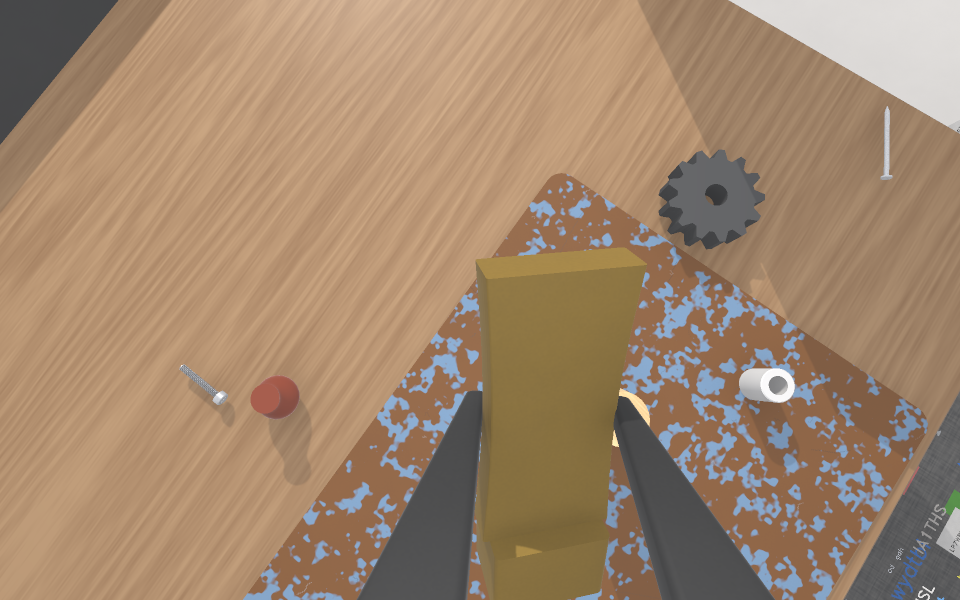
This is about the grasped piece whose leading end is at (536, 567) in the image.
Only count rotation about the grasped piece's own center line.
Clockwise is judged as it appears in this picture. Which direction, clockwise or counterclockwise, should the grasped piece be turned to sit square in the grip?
clockwise
